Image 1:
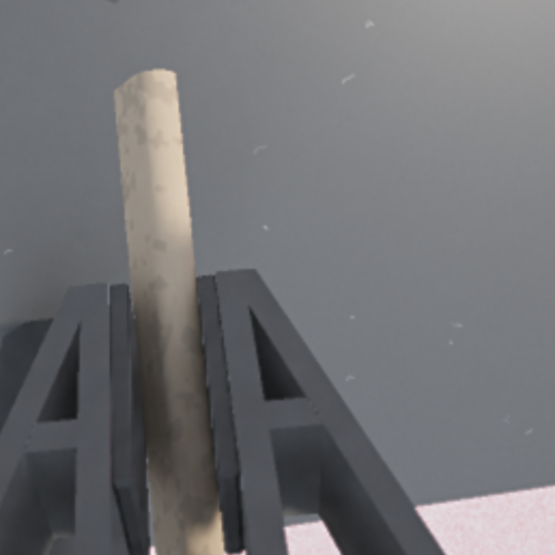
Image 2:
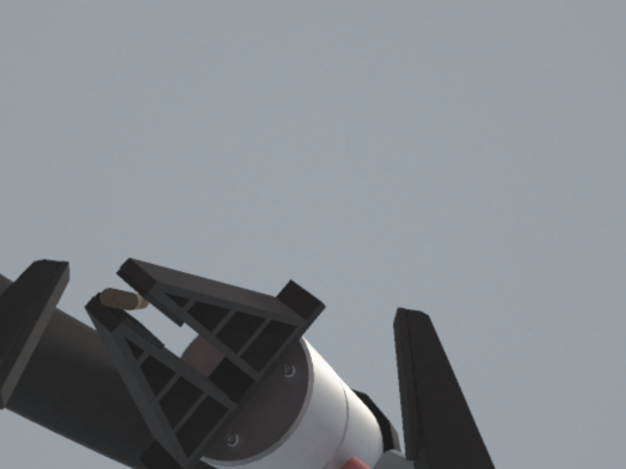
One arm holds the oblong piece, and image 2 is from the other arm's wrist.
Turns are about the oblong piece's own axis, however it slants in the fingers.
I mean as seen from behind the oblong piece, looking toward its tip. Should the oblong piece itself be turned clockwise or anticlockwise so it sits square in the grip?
Anticlockwise
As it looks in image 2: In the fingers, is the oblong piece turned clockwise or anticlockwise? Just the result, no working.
Anticlockwise
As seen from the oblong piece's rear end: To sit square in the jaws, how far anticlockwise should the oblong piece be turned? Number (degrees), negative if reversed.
28
